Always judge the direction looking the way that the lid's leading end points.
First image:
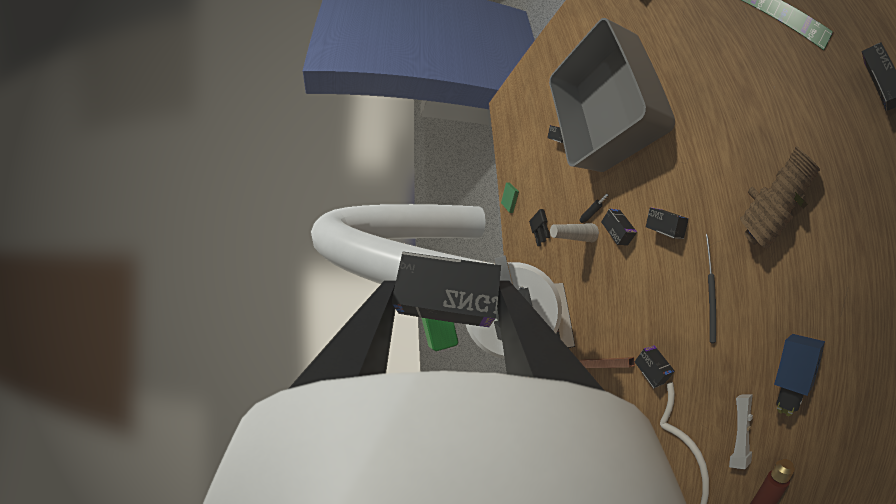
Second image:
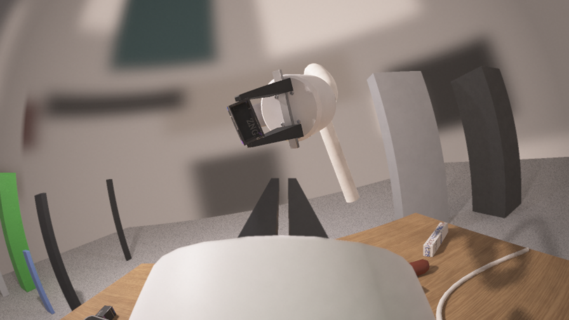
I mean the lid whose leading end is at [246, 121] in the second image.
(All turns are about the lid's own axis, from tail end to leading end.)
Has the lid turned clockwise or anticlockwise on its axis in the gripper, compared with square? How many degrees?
8.6° clockwise
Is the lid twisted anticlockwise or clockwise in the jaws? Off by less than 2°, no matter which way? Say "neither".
Clockwise
